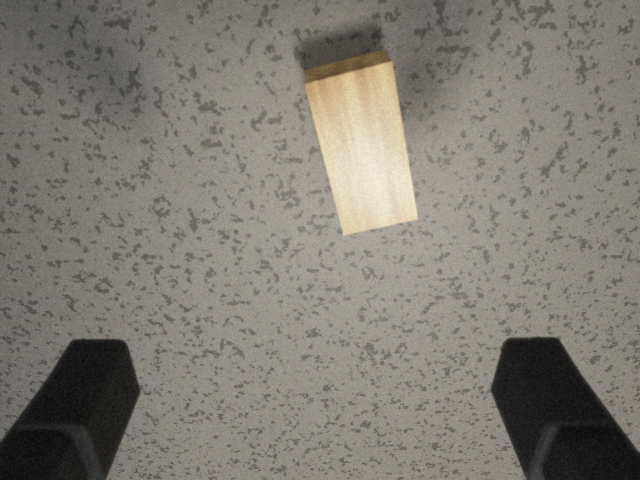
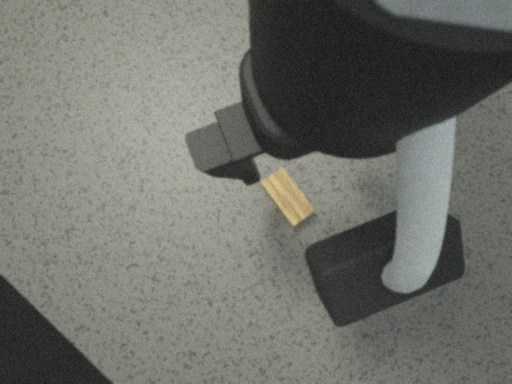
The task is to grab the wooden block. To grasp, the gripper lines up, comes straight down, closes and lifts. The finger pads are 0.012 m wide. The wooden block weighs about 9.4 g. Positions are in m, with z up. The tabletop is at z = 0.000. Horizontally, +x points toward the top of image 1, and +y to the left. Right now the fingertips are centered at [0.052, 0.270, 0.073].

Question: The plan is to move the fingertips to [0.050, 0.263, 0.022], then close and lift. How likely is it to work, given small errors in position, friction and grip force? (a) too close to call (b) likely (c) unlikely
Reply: c
